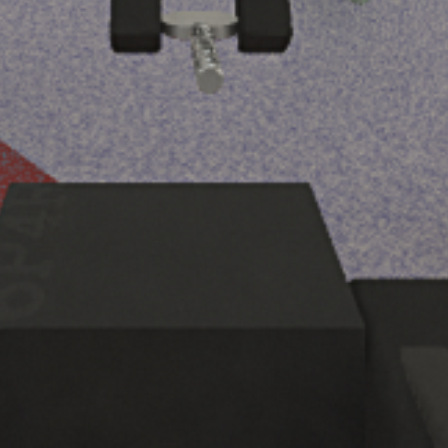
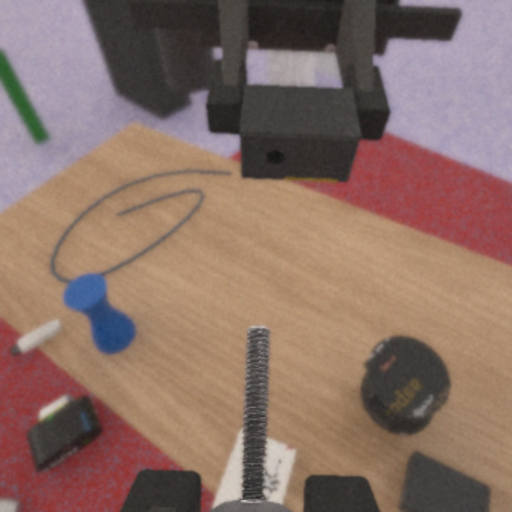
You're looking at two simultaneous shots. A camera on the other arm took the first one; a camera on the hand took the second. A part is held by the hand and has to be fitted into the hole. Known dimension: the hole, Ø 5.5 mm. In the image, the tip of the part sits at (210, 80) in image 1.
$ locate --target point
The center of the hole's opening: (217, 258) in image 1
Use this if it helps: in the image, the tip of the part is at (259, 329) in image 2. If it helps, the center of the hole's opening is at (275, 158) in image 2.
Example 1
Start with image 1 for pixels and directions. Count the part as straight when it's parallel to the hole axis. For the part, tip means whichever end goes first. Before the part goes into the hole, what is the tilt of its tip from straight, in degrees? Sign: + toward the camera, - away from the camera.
+2°
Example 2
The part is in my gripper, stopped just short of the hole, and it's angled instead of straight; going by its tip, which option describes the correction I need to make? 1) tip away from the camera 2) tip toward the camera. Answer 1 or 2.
1
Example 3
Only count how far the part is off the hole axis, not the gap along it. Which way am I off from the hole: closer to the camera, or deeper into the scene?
Deeper into the scene.
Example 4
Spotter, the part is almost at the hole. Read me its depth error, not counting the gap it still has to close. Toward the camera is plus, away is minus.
-1 mm
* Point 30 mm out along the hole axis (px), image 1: (201, 129)
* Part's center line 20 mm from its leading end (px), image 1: (203, 44)
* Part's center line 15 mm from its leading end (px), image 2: (255, 411)
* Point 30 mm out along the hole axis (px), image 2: (273, 250)
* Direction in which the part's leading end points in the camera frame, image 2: [0.03, -0.81, 0.59]
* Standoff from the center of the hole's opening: 49 mm
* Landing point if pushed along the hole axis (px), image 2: (265, 159)
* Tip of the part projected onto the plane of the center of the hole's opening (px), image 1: (241, 261)
